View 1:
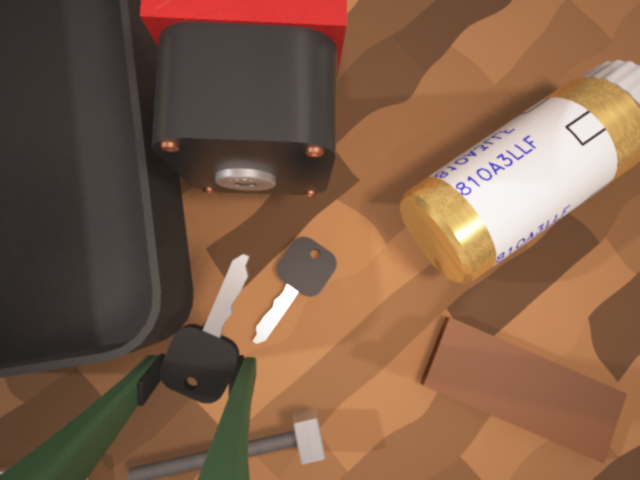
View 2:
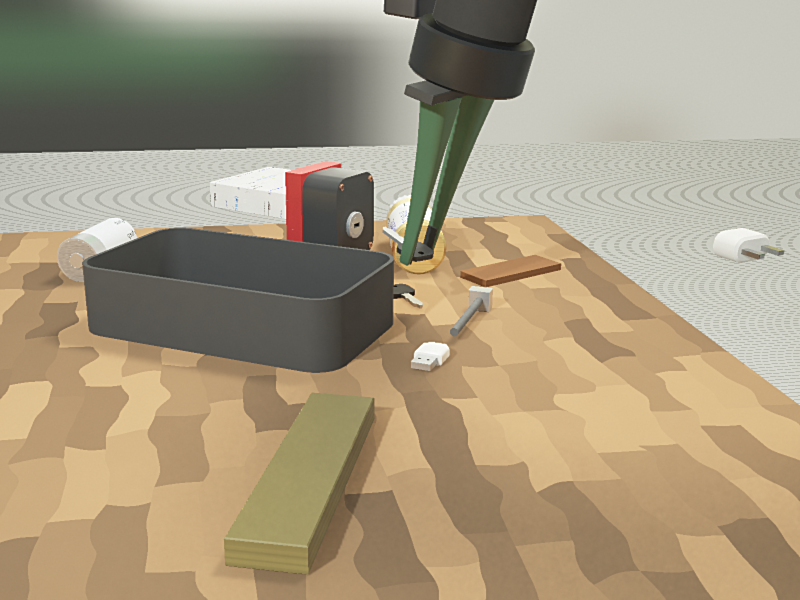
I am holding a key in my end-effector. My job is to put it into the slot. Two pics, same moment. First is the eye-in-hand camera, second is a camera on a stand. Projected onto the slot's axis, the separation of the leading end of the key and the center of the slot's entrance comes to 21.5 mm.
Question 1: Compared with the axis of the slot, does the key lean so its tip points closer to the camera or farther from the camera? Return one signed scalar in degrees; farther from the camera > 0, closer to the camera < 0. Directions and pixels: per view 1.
-15
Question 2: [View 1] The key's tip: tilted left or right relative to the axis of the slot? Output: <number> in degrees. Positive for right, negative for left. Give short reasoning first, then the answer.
Tip at (246, 255)
30 mm back along its center line: (207, 345)
If it were straight, that would be at (242, 358)
The difference has a component of 36.2 px left
At about 3.45 px/mm, that's 36.2 / 3.45 = 10.5 mm
Its back end leans asin(10.5 / 30) = 20° that way, so its tip points right
=> 20
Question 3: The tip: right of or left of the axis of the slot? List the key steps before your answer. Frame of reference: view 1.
Tip at (246, 255), slot at (245, 184)
Gap along the axis ≈ 21.5 mm
Pushed straight in, it lands at (249, 184)
Its miss has a component of 3.8 px right
Scale that way ≈ 3.36 px/mm
Offset = 3.8 / 3.36 = 1.1 mm
=> Right
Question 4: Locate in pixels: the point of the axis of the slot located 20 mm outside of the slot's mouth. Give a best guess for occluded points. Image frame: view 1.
(243, 250)
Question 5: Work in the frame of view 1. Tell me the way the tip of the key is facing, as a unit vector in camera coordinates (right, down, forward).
[0.41, -0.91, -0.09]
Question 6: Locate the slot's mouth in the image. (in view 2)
(356, 225)
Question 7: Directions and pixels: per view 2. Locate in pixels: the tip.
(384, 228)
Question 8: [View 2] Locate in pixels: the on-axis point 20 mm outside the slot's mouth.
(381, 229)
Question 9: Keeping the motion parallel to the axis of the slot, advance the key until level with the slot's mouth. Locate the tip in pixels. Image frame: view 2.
(357, 224)
